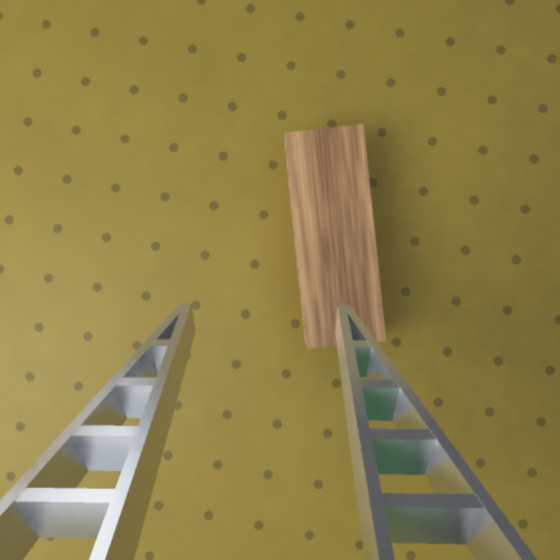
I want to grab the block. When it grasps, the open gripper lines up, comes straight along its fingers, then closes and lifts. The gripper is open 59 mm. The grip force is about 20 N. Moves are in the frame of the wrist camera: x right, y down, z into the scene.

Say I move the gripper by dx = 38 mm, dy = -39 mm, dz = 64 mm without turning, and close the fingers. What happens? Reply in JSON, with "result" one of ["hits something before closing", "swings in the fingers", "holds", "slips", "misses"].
{"result": "holds"}

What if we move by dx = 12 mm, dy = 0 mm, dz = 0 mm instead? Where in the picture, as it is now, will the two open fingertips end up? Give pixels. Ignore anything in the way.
(221, 317) and (364, 318)

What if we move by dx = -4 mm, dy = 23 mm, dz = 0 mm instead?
(184, 373) and (327, 374)

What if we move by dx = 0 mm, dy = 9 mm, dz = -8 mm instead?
(189, 343) and (339, 344)

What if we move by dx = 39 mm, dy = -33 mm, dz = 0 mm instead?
(286, 237) and (430, 237)

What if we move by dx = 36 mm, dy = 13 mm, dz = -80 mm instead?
(281, 408) and (550, 410)

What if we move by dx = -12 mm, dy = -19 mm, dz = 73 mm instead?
(199, 274) and (299, 275)

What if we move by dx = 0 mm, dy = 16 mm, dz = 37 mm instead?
(208, 343) and (326, 343)

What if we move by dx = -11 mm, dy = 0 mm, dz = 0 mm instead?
(166, 317) and (308, 318)
